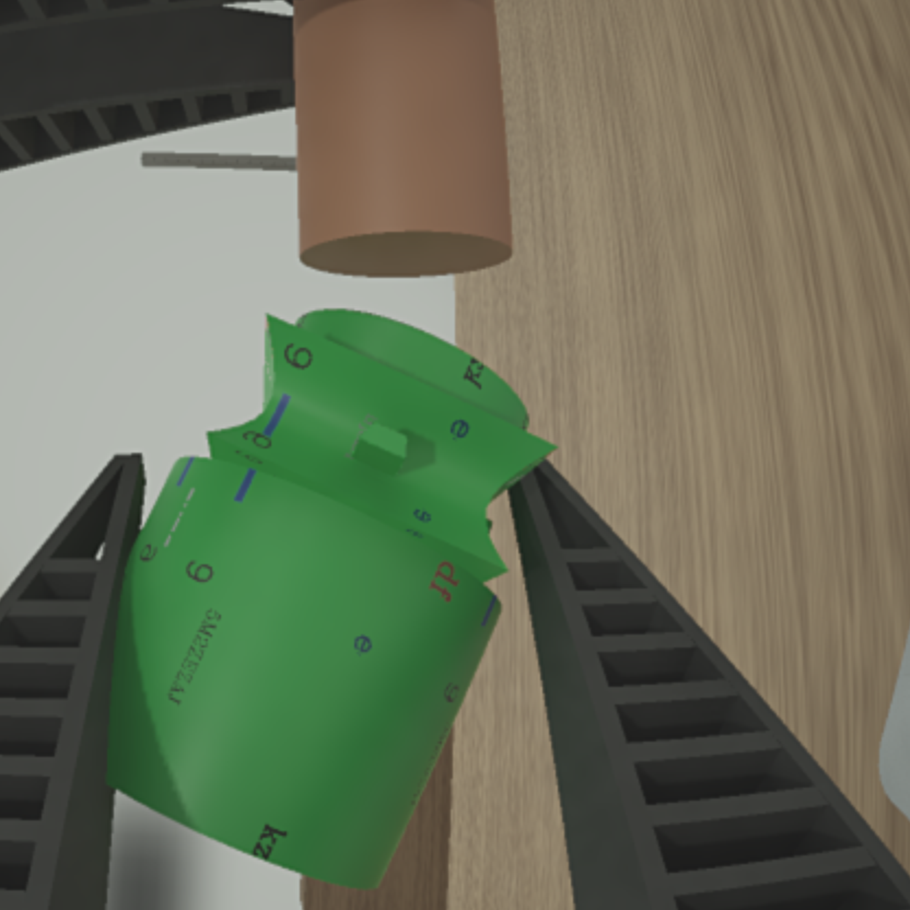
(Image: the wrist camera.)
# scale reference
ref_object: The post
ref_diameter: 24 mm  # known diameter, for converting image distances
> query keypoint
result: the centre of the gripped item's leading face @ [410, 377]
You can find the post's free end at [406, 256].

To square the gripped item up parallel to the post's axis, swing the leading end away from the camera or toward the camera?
Toward
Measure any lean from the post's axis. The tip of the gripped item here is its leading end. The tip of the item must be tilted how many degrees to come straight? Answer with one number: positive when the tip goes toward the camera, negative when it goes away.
+16°
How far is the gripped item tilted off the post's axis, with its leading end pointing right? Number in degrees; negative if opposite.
24
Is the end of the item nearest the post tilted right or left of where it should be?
right
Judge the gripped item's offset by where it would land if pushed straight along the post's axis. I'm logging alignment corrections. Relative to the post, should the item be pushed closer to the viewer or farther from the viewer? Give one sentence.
It should be pushed closer to the viewer.
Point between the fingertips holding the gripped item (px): [326, 463]
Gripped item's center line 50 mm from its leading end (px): [225, 779]
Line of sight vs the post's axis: 77°
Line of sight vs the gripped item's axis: 70°
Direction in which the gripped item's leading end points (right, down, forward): [0.42, -0.89, 0.19]
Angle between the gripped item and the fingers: 43°
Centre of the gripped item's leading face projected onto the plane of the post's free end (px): [407, 266]
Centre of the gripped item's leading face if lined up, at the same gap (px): [410, 372]
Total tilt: 29°
